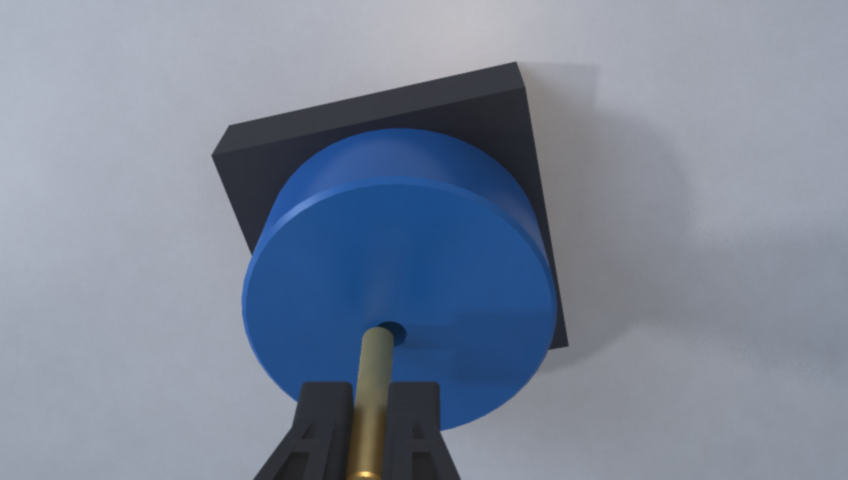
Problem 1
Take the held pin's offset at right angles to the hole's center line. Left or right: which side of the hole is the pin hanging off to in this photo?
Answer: left
